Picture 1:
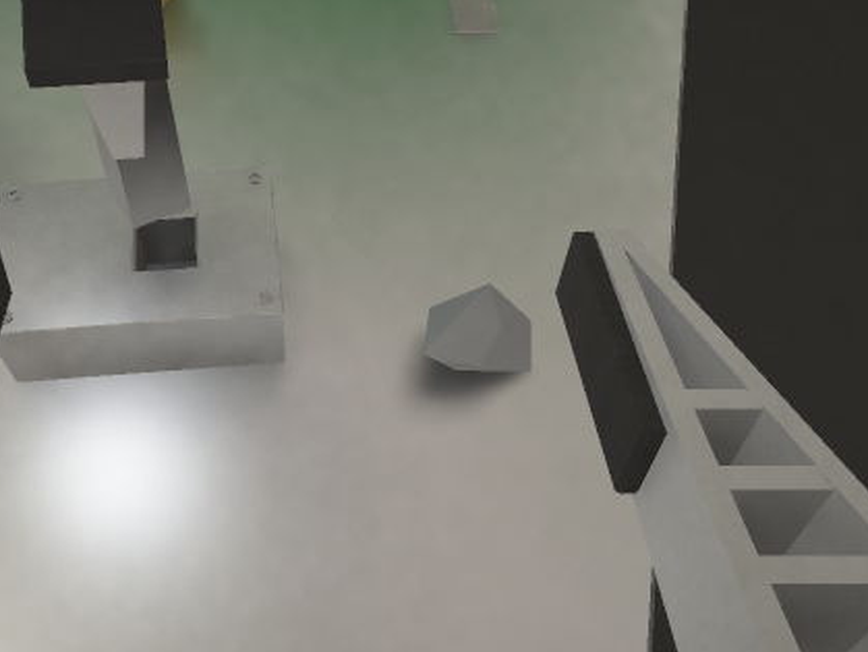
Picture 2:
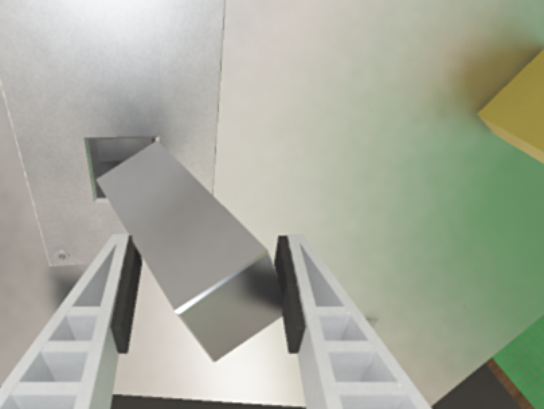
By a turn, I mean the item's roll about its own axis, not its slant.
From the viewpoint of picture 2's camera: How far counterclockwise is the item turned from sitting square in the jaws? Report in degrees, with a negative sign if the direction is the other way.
+23

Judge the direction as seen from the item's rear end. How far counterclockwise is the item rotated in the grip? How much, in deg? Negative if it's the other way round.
+23

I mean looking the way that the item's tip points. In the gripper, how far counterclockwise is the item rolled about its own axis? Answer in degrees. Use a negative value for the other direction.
+23
